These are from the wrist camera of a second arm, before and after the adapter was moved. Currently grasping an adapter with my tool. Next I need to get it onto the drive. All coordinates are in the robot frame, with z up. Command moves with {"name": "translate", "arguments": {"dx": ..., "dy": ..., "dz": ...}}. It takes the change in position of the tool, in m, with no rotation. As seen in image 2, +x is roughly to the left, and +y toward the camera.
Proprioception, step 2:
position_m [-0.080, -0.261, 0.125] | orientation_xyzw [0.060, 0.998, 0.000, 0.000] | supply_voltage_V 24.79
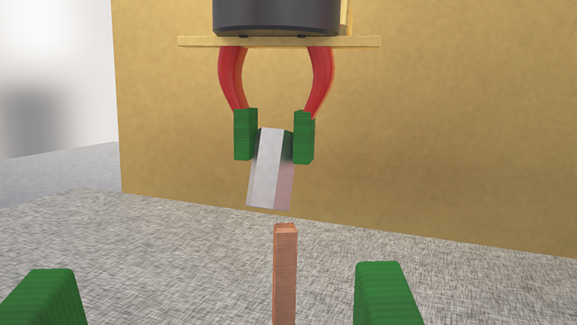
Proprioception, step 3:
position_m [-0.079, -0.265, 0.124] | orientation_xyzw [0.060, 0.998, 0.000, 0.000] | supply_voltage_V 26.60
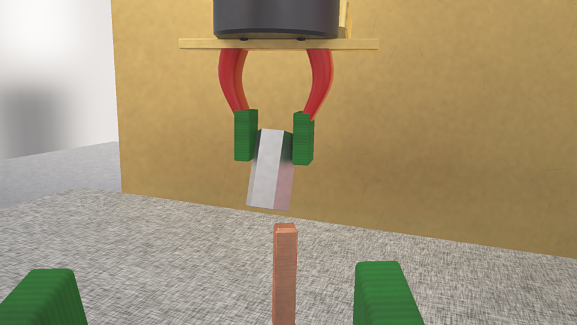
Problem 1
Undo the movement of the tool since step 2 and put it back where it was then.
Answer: {"name": "translate", "arguments": {"dx": -0.001, "dy": 0.004, "dz": 0.001}}
